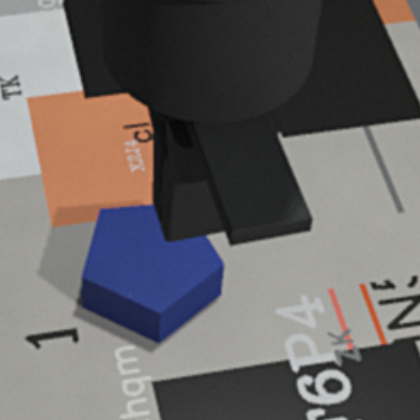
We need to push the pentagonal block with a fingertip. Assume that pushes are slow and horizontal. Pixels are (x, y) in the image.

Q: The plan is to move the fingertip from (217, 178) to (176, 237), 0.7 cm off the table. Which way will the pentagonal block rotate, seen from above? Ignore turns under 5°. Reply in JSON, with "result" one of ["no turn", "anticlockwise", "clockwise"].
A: {"result": "no turn"}
